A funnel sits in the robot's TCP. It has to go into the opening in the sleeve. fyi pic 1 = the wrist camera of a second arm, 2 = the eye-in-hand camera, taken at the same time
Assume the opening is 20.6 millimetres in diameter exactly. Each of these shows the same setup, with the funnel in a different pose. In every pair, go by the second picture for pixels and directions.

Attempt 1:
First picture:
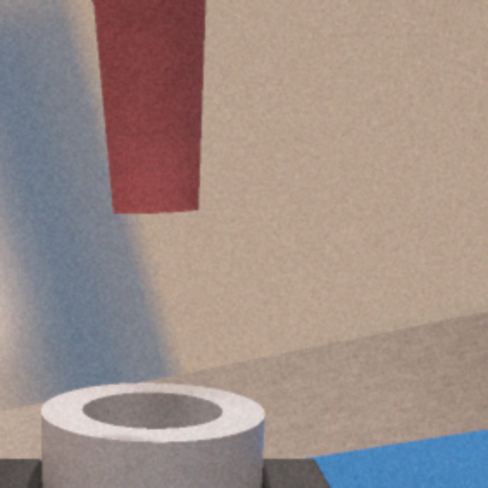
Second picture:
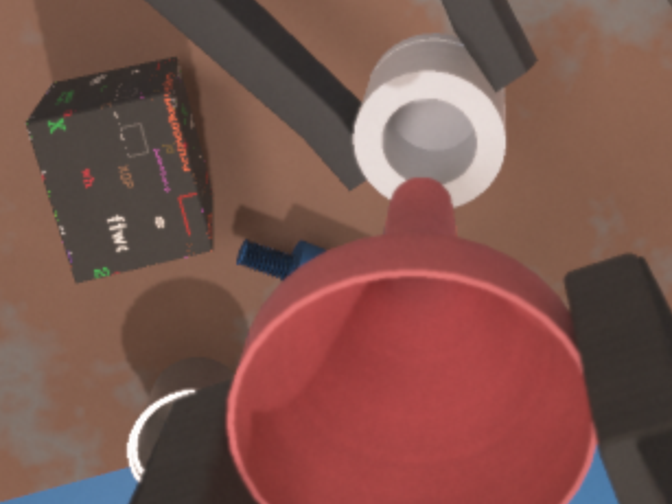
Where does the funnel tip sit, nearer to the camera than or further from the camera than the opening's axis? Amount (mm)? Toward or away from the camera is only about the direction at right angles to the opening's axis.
further, 0.3 mm

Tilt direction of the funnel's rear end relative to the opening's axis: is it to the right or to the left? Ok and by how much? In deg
right, 3°

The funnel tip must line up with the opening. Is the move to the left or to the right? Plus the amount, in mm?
left, 0.3 mm

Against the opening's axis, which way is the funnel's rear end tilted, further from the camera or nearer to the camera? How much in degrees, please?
nearer, 1°

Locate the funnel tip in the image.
[421, 205]

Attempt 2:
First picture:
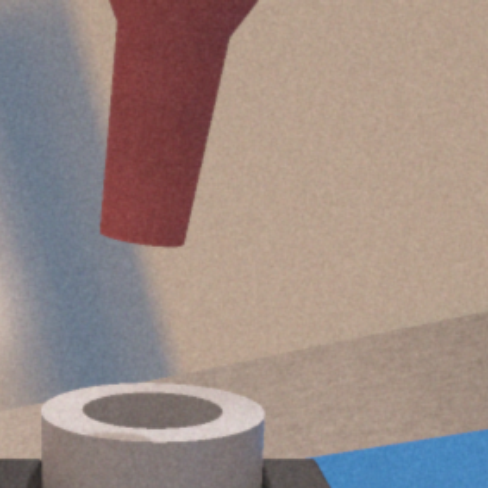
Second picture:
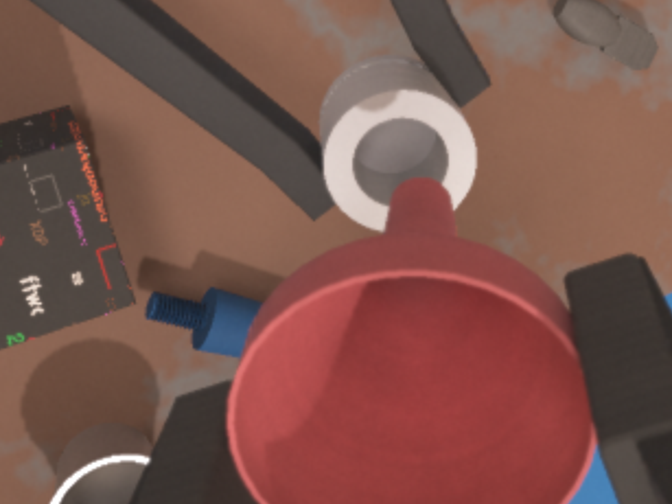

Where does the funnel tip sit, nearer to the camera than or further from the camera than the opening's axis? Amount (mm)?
nearer, 1.2 mm

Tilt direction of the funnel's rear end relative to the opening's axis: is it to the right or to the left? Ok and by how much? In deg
left, 8°

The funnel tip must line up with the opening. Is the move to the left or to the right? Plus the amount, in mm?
left, 1.6 mm

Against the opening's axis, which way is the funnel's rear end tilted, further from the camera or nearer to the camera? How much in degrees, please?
0°

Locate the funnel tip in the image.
[421, 205]

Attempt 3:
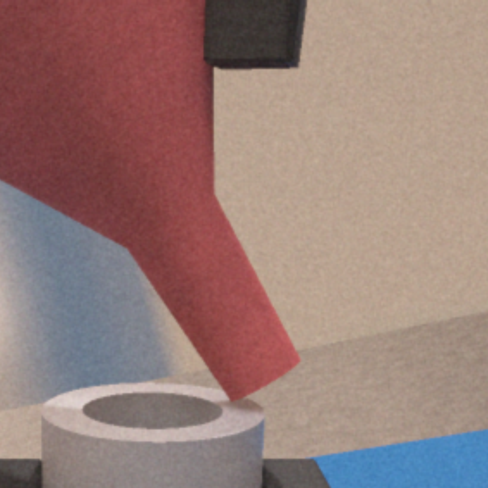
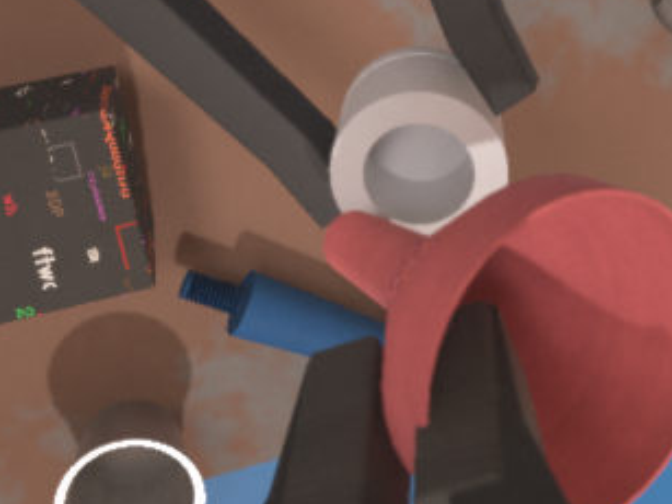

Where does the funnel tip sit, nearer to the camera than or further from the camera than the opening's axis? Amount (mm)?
further, 13.0 mm

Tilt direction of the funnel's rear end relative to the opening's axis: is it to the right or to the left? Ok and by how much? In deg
right, 30°

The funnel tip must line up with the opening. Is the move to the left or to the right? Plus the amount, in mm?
right, 10.9 mm

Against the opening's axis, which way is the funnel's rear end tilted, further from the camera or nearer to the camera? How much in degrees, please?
nearer, 15°

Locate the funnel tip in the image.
[352, 241]

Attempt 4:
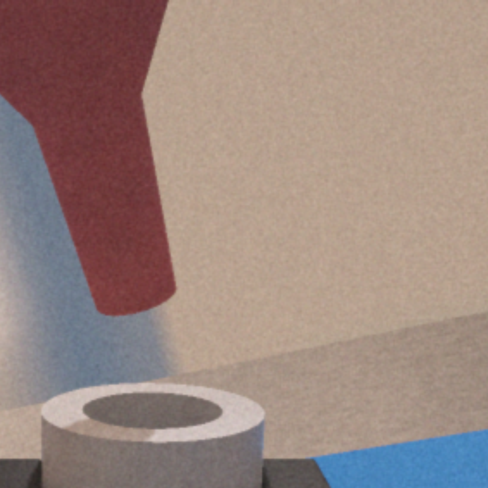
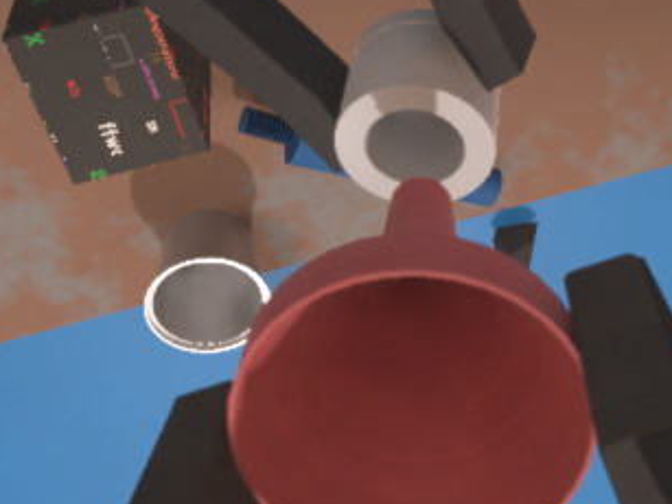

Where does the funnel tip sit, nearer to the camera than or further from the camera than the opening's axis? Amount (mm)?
nearer, 0.8 mm

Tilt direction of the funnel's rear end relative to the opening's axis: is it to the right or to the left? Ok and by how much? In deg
right, 2°

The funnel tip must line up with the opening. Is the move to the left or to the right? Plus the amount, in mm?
left, 2.8 mm

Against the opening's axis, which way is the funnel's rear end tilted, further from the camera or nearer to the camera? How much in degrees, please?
nearer, 19°

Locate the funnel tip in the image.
[421, 205]
